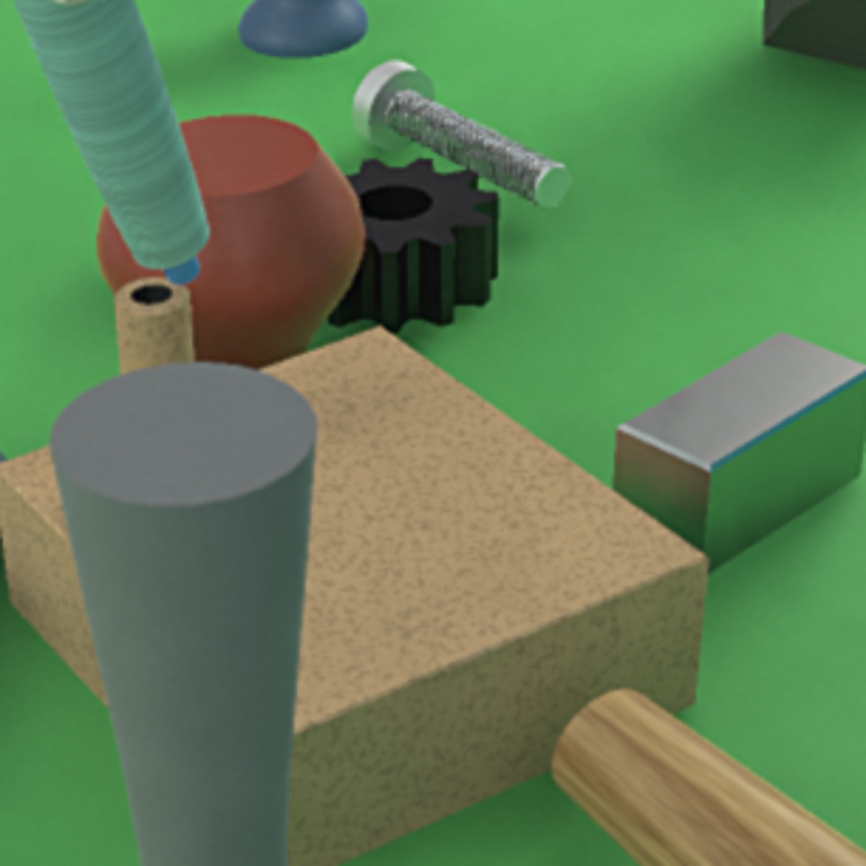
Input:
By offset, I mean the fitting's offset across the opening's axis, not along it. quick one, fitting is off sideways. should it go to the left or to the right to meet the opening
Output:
to the left

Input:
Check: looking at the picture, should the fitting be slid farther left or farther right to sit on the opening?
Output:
Farther left

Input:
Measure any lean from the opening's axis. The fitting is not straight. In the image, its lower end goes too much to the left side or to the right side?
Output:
right

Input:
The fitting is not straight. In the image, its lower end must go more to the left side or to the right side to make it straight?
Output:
left

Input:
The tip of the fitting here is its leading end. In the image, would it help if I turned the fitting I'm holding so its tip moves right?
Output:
No

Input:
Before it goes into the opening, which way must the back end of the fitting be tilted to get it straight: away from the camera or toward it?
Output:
The back end must be tilted 13° away from the camera.

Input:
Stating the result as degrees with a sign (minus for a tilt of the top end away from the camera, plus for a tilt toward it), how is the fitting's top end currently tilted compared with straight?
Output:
+13°
